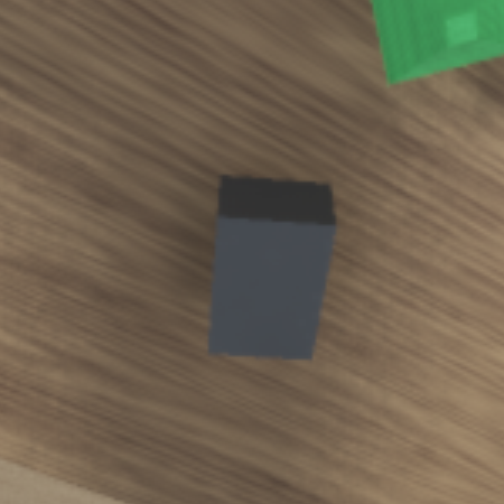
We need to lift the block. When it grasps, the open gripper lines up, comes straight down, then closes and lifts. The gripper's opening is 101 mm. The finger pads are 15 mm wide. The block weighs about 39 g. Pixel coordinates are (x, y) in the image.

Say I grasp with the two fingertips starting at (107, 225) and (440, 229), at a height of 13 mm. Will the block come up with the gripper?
Yes.
